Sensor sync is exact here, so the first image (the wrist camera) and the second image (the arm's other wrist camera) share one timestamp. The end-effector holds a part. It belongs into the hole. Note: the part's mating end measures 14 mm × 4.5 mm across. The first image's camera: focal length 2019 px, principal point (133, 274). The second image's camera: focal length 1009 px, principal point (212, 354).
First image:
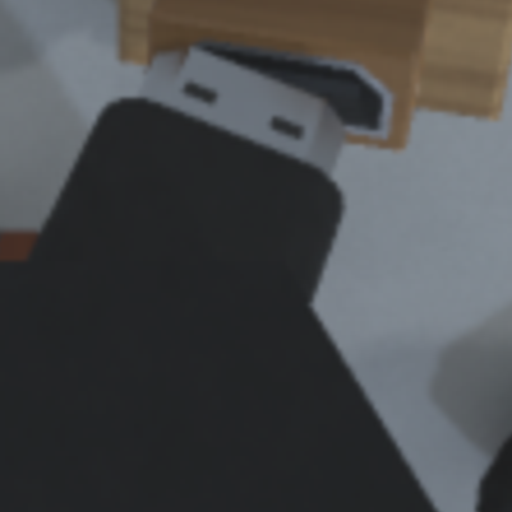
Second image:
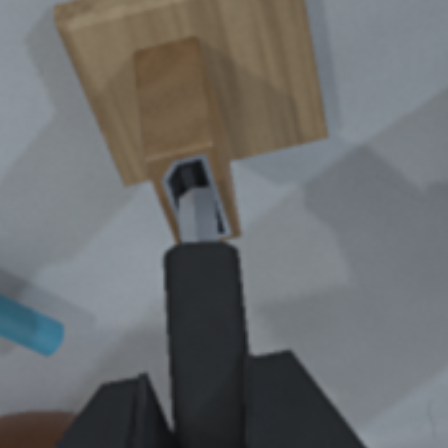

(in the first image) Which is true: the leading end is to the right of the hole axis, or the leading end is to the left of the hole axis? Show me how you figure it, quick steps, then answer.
Leading end at (251, 95), hole at (277, 86)
Gap along the axis ≈ 1.8 mm
Pushed straight in, it lands at (255, 78)
Its miss has a component of 23.4 px to the left
Scale that way ≈ 14.52 px/mm
Offset = 23.4 / 14.52 = 1.6 mm
=> Left
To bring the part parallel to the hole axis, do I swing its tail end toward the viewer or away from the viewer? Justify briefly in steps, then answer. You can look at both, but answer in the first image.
Leading end at (251, 95)
10 mm back along its center line: (211, 189)
If it were straight, that would be at (223, 197)
The difference has a component of 4.6 px toward the viewer
At about 10.83 px/mm, that's 4.6 / 10.83 = 0.4 mm
Its tail end leans asin(0.4 / 10) = 2° that way, so its leading end points away from the viewer
=> Away
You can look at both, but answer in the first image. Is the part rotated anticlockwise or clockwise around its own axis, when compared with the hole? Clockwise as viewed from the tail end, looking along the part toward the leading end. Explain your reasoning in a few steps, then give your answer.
Across its leading end, its midline runs from (156, 57) to (346, 133)
Matched to the hole, that would run from (153, 74) to (350, 117)
So it's rolled about 12° clockwise
=> Clockwise
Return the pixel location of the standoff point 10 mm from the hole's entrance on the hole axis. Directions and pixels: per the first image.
(251, 187)
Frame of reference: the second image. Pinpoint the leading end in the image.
(196, 220)
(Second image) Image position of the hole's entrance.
(195, 201)
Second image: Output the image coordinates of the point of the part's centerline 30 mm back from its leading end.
(213, 428)
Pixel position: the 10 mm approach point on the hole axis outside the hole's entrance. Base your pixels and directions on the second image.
(203, 260)
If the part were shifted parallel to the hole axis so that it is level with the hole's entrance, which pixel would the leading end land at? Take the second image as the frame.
(195, 210)
